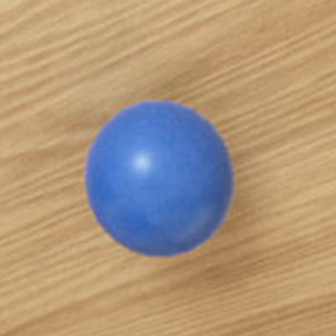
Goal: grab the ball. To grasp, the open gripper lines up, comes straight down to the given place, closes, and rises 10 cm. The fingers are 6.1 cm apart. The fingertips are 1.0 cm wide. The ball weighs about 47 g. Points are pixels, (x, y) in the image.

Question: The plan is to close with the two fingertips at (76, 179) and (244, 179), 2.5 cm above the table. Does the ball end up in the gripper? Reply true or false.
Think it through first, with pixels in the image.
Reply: Way in: clear.
The fingers overlap it by 2.9 cm from their tips.
Width at the pads: 5.2 cm
Once gripped, the pads press on it head-on.
Weight: about 47 g
Center of mass: (159, 182), 0.1 cm horizontally from the middle of where it's gripped
The pads can hold that.
Answer: true
